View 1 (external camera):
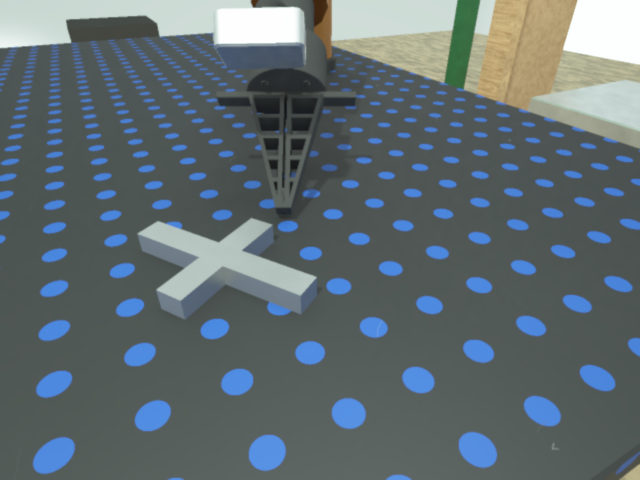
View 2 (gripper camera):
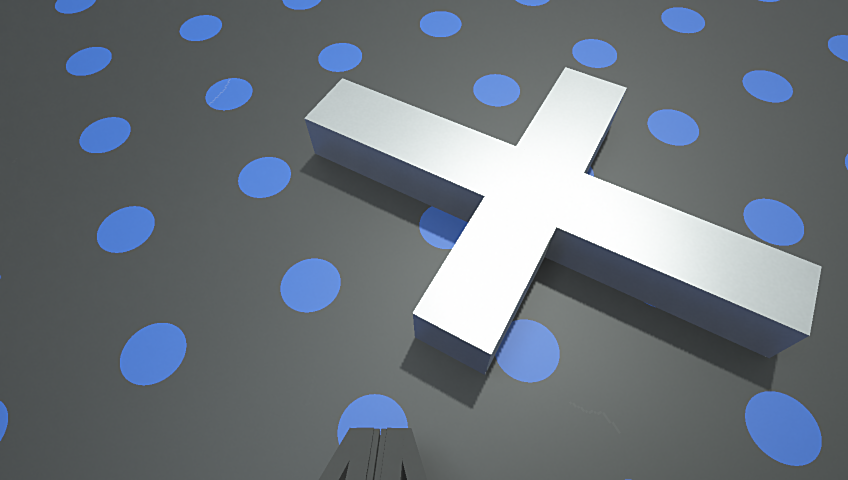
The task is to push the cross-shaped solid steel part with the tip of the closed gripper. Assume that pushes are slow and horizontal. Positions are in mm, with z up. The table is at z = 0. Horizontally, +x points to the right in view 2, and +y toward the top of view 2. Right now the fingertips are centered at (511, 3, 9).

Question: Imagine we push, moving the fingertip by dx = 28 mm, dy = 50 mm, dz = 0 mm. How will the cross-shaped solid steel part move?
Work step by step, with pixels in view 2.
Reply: The push goes from (381, 456) to (504, 238).
In view 2, it goes mostly up.
The center of mass is at (530, 201). Projected to the push's height, it's at (531, 196).
The push's line passes through the center of mass.
Pushing up, through the center of mass, slides it with almost no turn.
Answer: It slides along with almost no turn.
